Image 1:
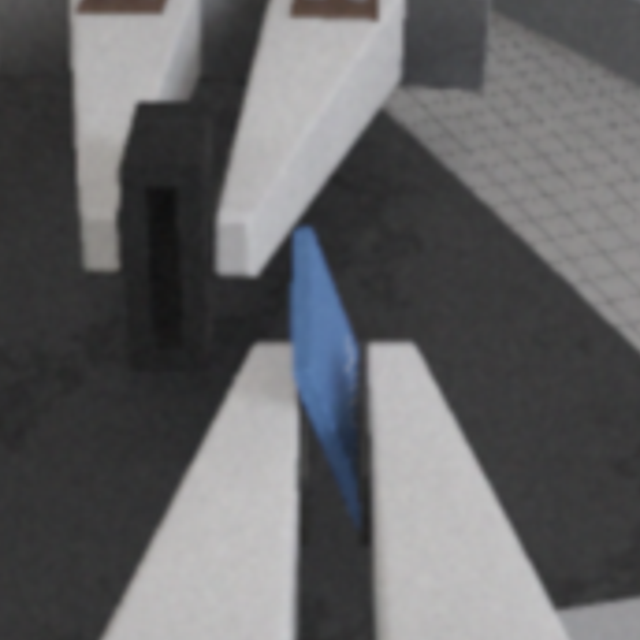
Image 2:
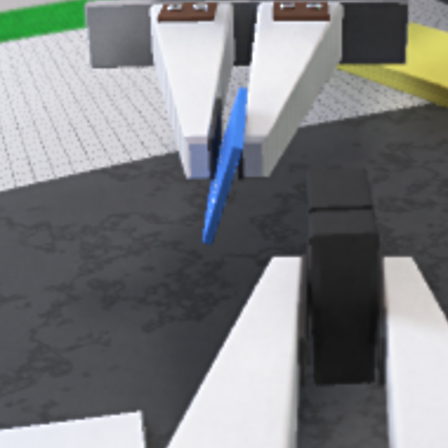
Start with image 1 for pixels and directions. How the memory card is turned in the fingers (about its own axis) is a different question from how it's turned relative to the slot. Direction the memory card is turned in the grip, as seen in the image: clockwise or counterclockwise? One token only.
counterclockwise
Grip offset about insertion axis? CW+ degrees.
-18°
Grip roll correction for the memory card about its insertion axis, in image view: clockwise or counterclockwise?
clockwise
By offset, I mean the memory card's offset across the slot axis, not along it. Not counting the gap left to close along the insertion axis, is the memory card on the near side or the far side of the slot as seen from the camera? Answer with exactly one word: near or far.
near
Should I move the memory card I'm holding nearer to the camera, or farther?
I should move it farther.
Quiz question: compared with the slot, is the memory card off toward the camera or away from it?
Toward it
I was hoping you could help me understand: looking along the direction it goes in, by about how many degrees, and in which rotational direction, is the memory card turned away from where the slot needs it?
19° counterclockwise
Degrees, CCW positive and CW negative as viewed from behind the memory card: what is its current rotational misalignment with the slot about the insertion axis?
19°
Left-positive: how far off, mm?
-22.7 mm
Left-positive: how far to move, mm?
22.7 mm
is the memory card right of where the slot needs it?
yes
